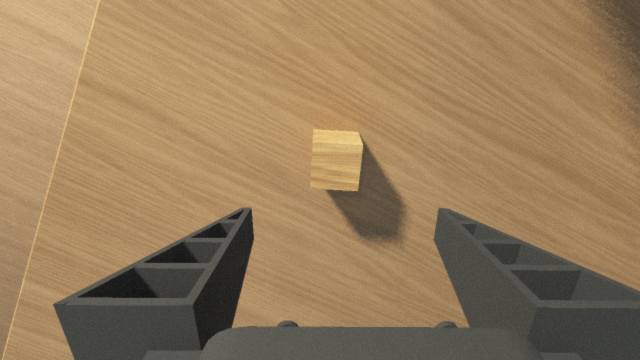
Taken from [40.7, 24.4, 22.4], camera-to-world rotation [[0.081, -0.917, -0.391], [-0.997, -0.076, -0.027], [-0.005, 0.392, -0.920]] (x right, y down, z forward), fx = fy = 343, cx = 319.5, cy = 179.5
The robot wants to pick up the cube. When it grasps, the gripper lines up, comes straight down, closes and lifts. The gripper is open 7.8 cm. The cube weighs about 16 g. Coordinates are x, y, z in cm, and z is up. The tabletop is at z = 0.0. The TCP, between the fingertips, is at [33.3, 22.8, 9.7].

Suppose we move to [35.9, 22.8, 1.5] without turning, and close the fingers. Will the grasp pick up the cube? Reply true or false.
false

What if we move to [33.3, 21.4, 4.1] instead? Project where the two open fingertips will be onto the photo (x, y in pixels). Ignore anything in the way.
[294, 175] and [429, 176]

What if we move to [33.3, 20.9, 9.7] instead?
[296, 226] and [478, 227]

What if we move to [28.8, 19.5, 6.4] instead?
[320, 268] and [458, 268]

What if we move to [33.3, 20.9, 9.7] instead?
[297, 226] and [480, 227]
